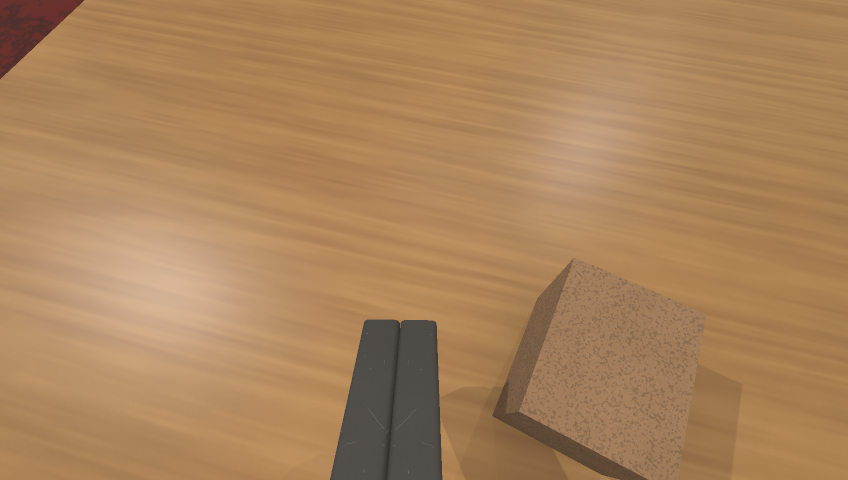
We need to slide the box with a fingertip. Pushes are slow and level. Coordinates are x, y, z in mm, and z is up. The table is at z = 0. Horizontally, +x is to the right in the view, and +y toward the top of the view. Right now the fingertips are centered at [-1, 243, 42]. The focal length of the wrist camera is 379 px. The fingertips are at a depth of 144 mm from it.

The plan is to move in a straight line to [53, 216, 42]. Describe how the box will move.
It slides, and turns counterclockwise by about 30° (seen from above).

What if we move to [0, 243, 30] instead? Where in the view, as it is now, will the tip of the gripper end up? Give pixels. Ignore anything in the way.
[405, 345]

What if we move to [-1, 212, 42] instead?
[398, 430]

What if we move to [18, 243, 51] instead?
[452, 334]
